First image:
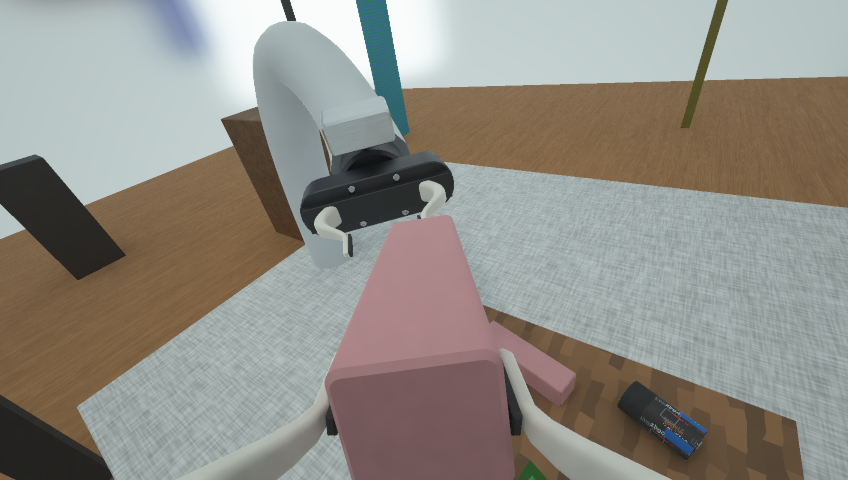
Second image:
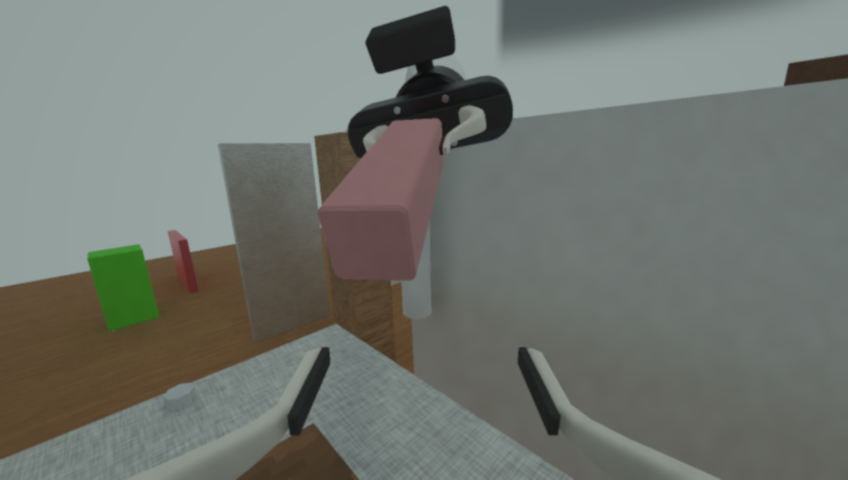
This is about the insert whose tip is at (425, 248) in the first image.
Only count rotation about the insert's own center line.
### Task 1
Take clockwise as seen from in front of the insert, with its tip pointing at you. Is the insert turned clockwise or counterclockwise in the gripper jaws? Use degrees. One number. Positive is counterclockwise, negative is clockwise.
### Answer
-9
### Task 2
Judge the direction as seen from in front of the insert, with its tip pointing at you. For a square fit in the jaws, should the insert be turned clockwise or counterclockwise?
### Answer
Counterclockwise
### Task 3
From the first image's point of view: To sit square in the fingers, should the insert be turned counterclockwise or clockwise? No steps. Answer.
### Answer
Clockwise
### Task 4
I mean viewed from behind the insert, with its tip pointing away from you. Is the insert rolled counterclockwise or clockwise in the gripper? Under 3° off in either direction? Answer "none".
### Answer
Counterclockwise
